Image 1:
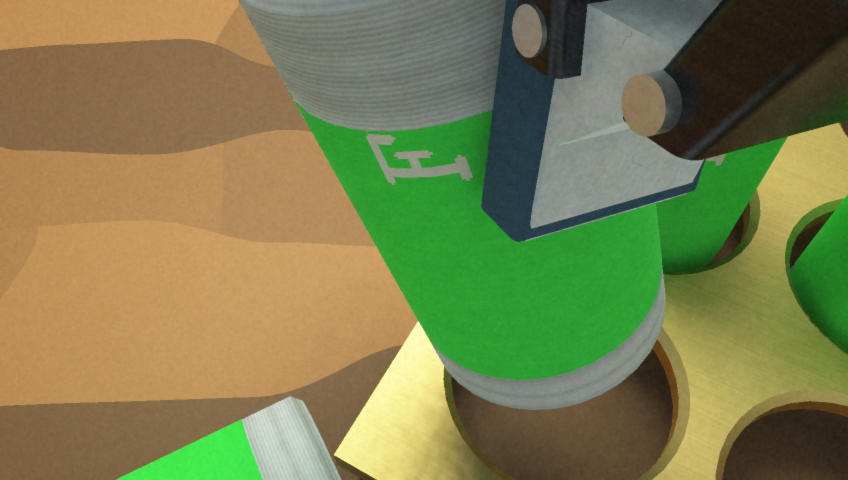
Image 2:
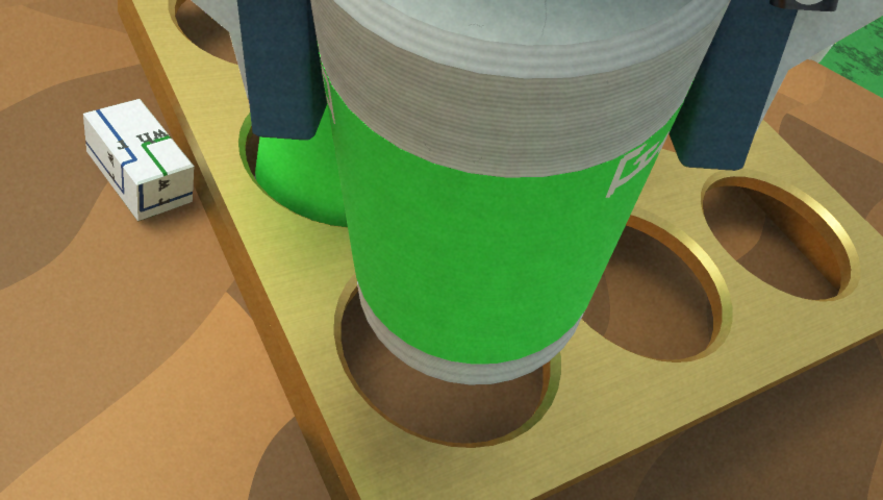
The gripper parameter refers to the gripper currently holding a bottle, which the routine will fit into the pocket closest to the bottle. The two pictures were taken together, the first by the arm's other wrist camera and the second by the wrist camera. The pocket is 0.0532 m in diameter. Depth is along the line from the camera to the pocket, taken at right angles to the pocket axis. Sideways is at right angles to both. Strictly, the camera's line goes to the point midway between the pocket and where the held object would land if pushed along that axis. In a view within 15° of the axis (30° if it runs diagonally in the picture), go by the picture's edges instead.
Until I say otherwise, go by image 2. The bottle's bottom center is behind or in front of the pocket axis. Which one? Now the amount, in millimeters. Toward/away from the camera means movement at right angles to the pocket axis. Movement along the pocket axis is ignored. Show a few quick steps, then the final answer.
Image 2: bottom at (471, 278), pocket at (451, 336)
Image 1: bottom at (543, 308), pocket at (565, 377)
Let g be the gap along the axis, d the offset away from image 2's camera, and s the offset to the right in image 2
s ≈ -1.8 mm
In image 2 it looks 12.3 mm out along the axis: 0.61 g + 0.79 d + 0.01 s = 12.3
In image 1 it looks -8.6 mm across the axis (right is positive): 0.83 d + 0.56 s = -8.6
Solving: g = 32.0 mm, d = -9.1 mm
Final answer: 9.1 mm in front
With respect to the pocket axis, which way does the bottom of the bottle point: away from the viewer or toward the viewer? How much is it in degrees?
17° away
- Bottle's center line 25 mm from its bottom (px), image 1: (517, 227)
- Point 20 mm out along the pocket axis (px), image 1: (580, 337)
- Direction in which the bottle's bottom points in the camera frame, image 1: [0.31, 0.63, 0.71]
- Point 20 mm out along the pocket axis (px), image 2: (476, 287)
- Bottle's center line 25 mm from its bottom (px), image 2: (480, 213)
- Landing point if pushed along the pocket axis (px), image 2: (429, 360)
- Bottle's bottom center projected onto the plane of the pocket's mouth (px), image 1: (525, 375)
